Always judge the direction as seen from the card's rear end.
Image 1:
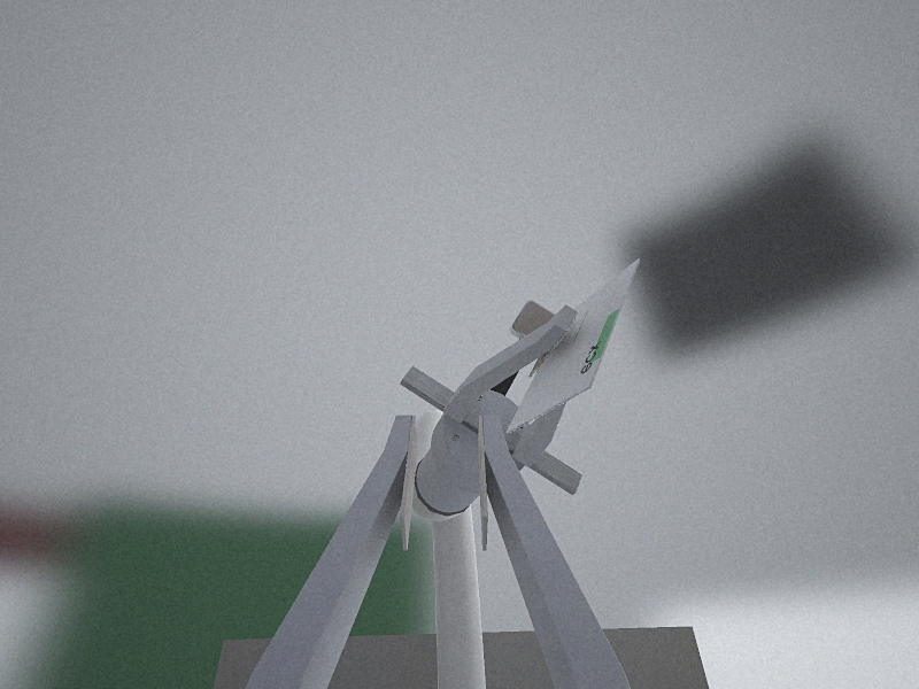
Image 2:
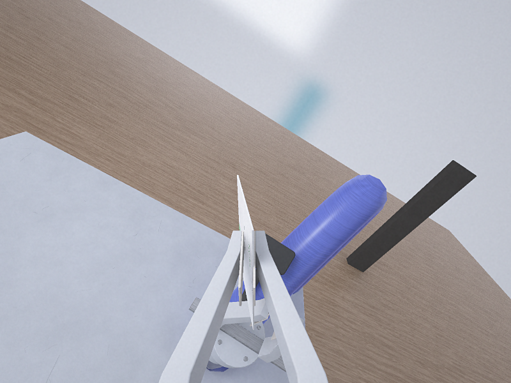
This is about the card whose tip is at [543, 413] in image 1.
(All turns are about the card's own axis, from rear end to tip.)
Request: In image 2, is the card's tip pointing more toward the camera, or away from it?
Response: Away

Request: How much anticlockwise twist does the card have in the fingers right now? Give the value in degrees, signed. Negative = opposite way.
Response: +11
